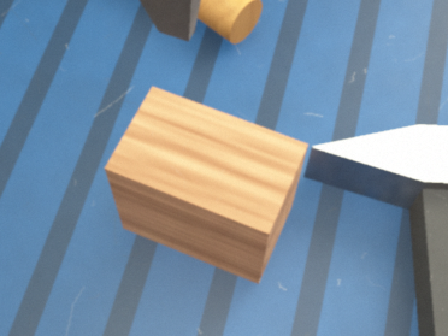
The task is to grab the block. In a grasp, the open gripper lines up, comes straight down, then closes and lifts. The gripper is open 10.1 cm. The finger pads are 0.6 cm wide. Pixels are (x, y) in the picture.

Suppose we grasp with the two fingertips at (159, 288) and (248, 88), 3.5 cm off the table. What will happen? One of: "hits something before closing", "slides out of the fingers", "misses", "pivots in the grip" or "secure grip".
secure grip
